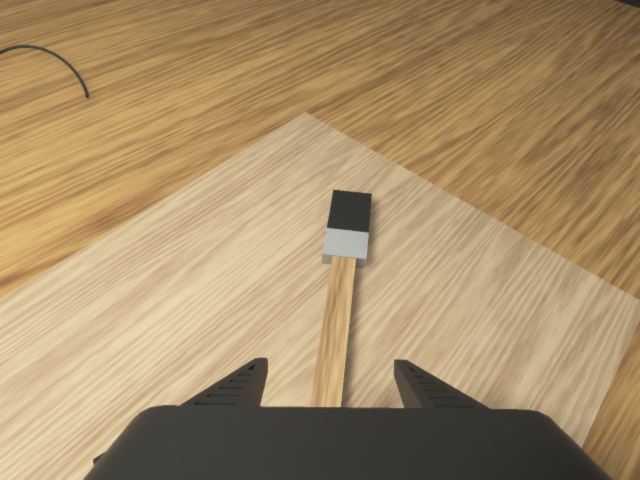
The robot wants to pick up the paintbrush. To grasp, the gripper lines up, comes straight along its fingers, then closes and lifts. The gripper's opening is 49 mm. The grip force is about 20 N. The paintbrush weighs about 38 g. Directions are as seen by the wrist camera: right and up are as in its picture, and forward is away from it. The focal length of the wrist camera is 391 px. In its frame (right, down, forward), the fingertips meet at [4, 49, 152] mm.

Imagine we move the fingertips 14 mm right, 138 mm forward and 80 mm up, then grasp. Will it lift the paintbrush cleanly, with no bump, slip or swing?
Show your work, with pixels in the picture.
Open fingertips: [310, 197] and [376, 198]
Their height above the table: 46 mm
Way in: clear.
Between the pads: nothing. They close 44 mm short of it.
Answer: No.

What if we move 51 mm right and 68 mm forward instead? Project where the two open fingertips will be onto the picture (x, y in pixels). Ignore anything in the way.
[374, 326] and [460, 327]

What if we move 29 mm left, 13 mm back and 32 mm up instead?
[181, 288] and [319, 289]

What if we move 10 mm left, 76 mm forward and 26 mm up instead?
[267, 279] and [351, 280]

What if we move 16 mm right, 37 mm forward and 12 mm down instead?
[310, 365] and [411, 366]
